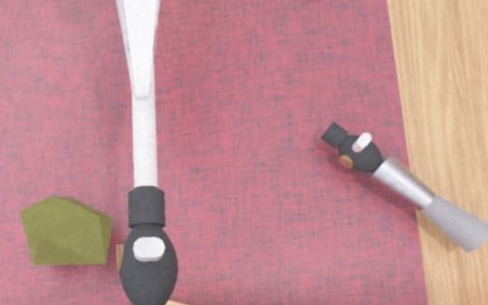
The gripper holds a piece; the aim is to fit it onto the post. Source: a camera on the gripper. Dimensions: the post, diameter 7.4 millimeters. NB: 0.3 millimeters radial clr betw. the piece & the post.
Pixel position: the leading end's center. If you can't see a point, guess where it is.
x=146, y=192
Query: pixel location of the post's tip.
x=146, y=188
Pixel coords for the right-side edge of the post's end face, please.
x=157, y=188
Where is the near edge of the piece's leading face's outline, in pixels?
x=146, y=187
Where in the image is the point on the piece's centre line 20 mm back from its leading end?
x=147, y=254
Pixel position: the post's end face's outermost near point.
x=145, y=185
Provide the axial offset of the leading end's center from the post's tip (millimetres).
1.3
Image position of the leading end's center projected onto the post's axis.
x=146, y=192
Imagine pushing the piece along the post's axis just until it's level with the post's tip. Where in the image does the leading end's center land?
x=146, y=188
